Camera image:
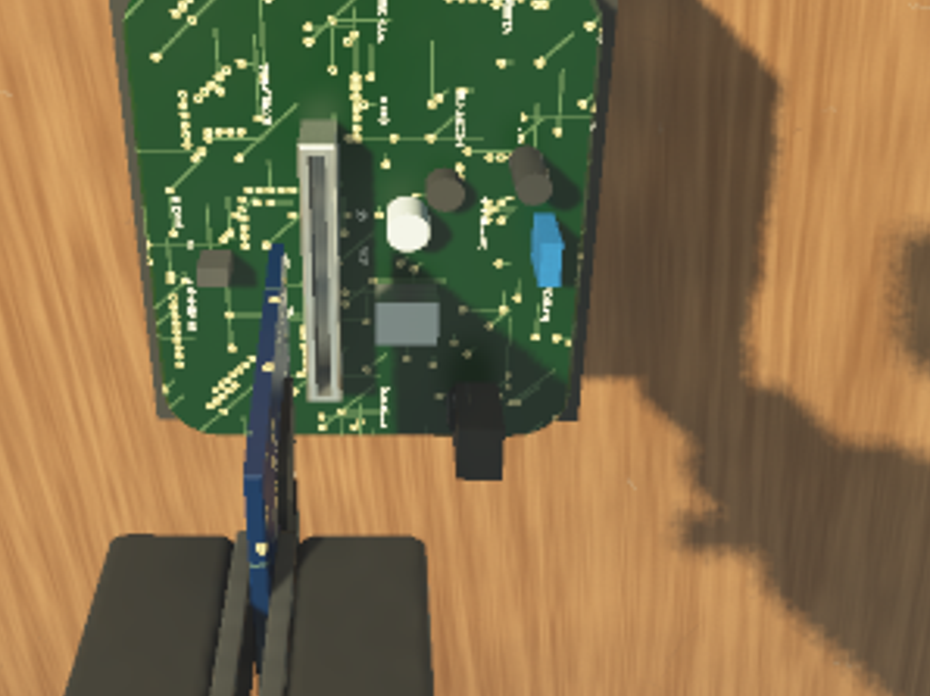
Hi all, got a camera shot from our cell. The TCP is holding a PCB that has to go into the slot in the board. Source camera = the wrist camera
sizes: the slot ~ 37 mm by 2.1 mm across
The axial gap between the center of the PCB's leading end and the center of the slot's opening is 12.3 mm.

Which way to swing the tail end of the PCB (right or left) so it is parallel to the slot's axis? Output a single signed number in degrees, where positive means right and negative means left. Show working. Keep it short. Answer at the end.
Leading end at (283, 375)
30 mm back along its center line: (266, 602)
If it were straight, that would be at (253, 607)
The difference has a component of 12.5 px right
At about 11.19 px/mm, that's 12.5 / 11.19 = 1.1 mm
Its tail end leans asin(1.1 / 30) = 2° that way, so its leading end points left
=> -2
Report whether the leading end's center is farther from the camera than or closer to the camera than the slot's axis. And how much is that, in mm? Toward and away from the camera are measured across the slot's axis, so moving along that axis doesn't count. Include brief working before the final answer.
Leading end at (283, 375), slot at (320, 282)
Gap along the axis ≈ 12.3 mm
Pushed straight in, it lands at (292, 310)
Its miss has a component of 30.1 px farther from the camera
Scale that way ≈ 6.39 px/mm
Offset = 30.1 / 6.39 = 4.7 mm
=> 4.7 mm farther
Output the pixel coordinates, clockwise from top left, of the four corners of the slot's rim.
(307, 155), (325, 155), (331, 396), (316, 396)
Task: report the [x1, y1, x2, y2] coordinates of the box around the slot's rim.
[307, 155, 331, 396]
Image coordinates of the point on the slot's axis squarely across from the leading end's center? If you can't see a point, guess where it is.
(314, 346)
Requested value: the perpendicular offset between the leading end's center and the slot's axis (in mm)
5.7
